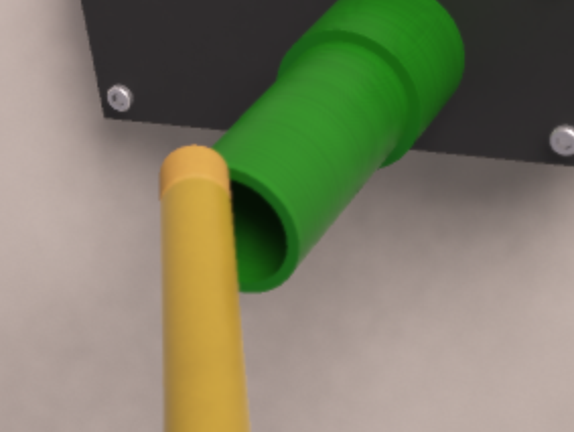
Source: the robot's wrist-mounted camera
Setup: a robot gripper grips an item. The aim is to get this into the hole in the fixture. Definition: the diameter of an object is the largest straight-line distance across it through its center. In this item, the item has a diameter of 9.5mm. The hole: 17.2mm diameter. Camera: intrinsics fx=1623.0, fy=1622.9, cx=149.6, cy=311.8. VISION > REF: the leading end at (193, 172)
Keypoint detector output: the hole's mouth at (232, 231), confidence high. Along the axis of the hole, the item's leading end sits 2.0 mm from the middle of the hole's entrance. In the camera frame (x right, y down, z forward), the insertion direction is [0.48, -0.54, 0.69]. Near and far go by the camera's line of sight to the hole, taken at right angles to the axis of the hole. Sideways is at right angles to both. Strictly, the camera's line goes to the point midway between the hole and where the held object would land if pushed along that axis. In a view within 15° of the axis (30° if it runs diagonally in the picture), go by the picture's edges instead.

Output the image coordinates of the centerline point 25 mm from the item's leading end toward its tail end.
(198, 270)

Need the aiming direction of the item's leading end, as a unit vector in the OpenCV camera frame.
[0.00, -0.56, 0.83]

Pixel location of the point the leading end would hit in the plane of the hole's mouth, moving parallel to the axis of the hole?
(200, 165)

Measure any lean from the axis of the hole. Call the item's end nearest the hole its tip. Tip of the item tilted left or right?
Left

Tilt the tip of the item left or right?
Right

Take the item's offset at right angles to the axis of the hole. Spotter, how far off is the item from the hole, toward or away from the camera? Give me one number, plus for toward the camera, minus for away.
+5 mm

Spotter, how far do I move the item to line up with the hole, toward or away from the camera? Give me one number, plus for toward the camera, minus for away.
-5 mm

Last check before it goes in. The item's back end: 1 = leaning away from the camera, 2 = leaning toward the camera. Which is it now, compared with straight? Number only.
2

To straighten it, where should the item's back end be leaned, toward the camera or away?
It should be leaned away from the camera.

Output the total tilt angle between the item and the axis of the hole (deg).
29
